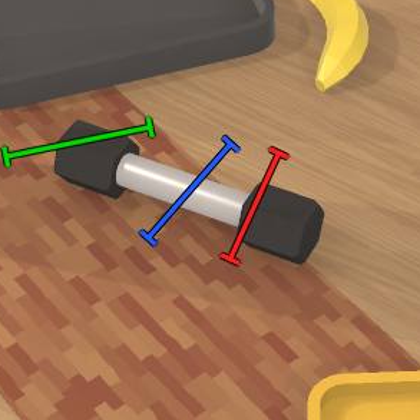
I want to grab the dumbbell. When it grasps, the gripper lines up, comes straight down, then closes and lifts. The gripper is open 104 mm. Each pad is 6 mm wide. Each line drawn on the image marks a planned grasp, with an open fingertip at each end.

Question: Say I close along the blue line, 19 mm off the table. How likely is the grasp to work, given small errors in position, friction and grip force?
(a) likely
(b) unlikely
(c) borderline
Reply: a
